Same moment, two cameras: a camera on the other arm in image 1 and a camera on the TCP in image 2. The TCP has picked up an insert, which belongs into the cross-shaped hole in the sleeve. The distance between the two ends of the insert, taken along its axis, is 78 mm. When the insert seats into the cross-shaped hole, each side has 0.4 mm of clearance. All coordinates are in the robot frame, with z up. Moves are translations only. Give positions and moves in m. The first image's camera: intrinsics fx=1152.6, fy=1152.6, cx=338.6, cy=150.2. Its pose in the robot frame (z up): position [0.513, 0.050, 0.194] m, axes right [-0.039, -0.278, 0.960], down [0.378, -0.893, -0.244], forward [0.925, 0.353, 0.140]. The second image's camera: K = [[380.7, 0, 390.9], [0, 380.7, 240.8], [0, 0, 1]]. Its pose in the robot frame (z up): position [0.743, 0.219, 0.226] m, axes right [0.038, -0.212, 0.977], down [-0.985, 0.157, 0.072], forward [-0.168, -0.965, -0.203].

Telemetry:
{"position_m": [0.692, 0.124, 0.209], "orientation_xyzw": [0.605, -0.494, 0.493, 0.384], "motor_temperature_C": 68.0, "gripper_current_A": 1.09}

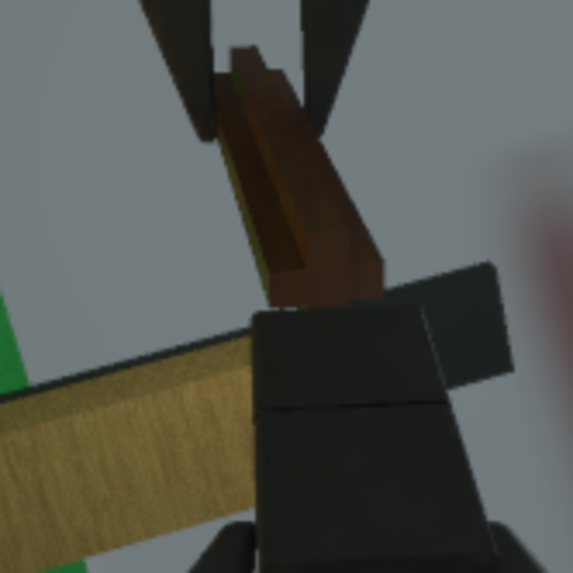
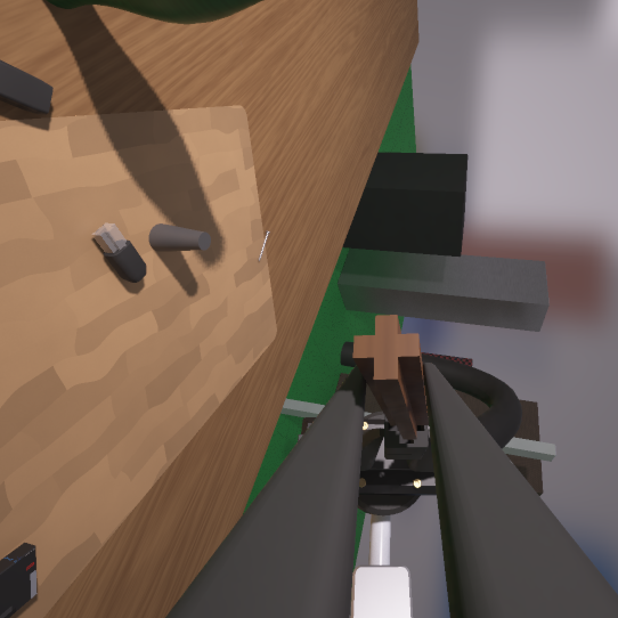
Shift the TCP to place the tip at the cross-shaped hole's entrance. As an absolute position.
[0.680, 0.110, 0.206]
